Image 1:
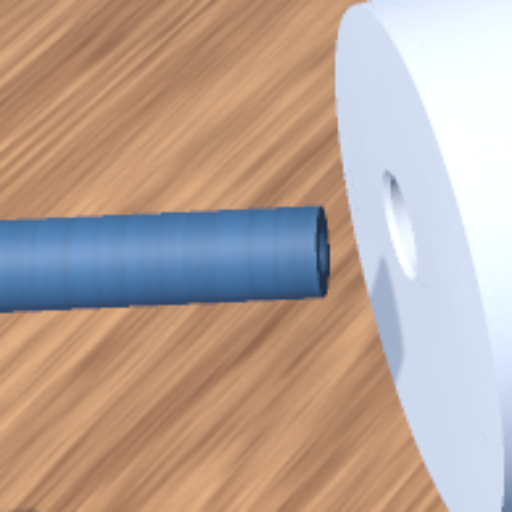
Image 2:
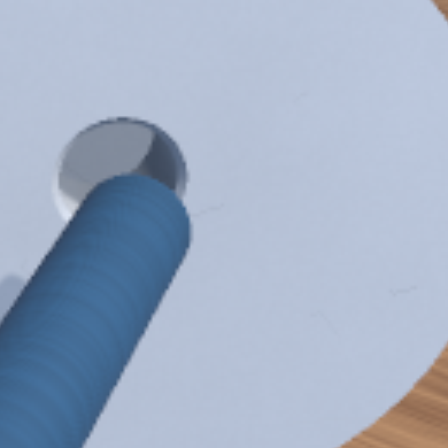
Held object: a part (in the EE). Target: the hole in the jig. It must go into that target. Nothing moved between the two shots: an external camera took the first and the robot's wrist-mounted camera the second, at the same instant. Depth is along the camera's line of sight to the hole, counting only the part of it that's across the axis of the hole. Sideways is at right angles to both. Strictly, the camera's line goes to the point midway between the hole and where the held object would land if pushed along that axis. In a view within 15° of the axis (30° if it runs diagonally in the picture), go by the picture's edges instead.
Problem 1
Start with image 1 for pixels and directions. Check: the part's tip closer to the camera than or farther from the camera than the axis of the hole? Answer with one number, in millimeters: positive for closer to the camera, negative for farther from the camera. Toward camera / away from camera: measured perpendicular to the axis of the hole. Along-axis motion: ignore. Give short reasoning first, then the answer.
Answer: Image 1: leading end at (322, 251), hole at (399, 225)
Image 2: leading end at (134, 227), hole at (119, 180)
Let g be the gap along the axis, d the offset away from image 1's camera, and s the offset downward in image 1
s ≈ 0.8 mm
In image 1 it looks 10.0 mm out along the axis: 0.98 g + 0.2 d = 10.0
In image 2 it looks -0.5 mm across the axis (right is positive): -0.99 d + 0.12 s = -0.5
Solving: g = 10.1 mm, d = 0.6 mm
Final answer: -0.6
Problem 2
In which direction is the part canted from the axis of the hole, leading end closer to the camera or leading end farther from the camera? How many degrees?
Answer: 19 degrees closer
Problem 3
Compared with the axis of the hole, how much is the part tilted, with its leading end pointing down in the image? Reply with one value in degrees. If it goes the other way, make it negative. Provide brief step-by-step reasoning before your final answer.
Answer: Leading end at (322, 251)
30 mm back along its center line: (83, 262)
If it were straight, that would be at (86, 312)
The difference has a component of 49.3 px up in the image
At about 8.16 px/mm, that's 49.3 / 8.16 = 6.0 mm
Its tail end leans asin(6.0 / 30) = 12° that way, so its leading end points down in the image
Final answer: +12
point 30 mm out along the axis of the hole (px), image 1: (166, 285)
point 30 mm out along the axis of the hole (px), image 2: (173, 301)
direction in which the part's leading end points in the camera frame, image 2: [0.38, -0.31, 0.87]
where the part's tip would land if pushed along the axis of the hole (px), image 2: (117, 190)
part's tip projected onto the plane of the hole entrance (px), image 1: (400, 231)
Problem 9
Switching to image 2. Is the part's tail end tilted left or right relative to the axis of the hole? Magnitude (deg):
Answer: 20 degrees left
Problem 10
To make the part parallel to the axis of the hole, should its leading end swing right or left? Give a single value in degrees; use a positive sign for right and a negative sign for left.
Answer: -20
